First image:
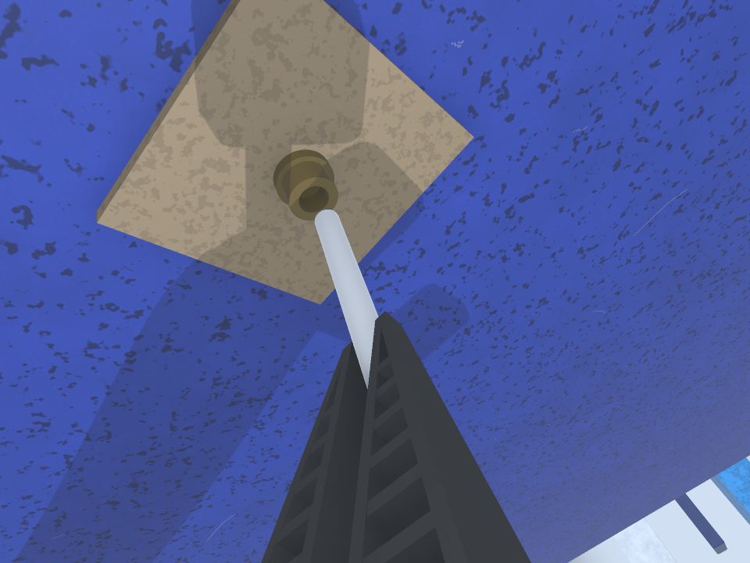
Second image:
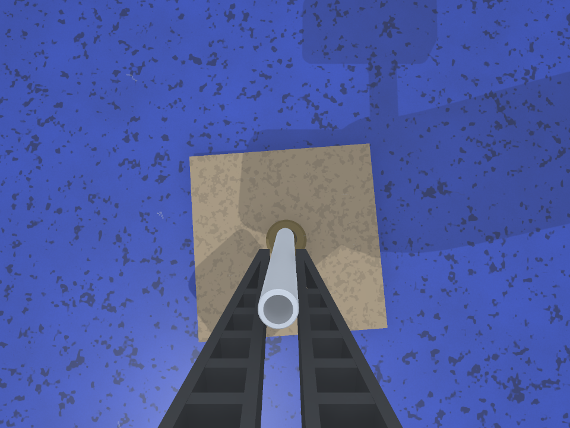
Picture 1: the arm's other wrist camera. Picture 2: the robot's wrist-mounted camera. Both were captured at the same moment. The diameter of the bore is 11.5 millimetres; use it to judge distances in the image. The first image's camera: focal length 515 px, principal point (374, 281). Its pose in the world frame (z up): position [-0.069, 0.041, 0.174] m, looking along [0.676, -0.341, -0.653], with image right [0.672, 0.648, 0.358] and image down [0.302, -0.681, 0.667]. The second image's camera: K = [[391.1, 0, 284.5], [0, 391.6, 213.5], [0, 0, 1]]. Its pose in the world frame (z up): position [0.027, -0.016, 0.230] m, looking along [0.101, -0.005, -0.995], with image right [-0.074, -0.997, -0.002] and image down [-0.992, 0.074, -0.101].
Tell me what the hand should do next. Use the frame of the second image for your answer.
Tilt the held tube's tail end 10° toward the top of the picture, pivoting on its leading end. Then slide it straight in.

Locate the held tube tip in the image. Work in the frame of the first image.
(326, 220)

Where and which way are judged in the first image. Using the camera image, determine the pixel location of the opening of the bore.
(313, 199)

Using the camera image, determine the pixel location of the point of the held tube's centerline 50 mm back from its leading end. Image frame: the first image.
(359, 310)

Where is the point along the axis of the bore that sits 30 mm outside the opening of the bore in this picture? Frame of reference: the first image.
(339, 251)

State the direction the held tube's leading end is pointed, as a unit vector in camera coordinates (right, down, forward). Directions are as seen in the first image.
[-0.25, -0.59, 0.77]

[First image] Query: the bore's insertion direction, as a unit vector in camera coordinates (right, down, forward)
[-0.36, -0.67, 0.65]

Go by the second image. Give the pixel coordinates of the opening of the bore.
(286, 239)

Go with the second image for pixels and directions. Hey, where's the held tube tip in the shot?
(285, 236)

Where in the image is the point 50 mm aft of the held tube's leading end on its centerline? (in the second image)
(283, 255)

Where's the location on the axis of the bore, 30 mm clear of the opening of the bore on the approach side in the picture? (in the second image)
(286, 236)

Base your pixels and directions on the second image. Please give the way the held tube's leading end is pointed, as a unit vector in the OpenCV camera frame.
[0.01, -0.08, 1.00]

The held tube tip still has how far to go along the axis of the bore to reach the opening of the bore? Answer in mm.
12.9 mm

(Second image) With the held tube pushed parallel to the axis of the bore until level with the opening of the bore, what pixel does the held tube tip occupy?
(285, 237)

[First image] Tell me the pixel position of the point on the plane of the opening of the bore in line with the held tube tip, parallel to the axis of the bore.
(316, 199)
